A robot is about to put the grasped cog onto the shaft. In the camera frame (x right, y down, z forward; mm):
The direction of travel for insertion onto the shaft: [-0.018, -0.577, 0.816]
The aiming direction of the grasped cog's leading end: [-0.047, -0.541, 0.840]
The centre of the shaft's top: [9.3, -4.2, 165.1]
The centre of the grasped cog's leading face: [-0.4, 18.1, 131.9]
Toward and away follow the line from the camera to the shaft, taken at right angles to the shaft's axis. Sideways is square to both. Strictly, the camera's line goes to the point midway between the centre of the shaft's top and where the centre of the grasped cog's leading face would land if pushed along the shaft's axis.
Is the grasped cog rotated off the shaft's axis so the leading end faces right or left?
Left

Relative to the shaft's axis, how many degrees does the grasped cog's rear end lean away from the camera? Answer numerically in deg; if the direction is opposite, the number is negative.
-2

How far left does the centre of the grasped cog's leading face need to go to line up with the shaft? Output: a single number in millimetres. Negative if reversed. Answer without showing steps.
-10.3

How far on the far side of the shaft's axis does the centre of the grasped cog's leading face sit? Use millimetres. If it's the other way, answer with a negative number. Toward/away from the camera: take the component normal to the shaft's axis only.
-1.7
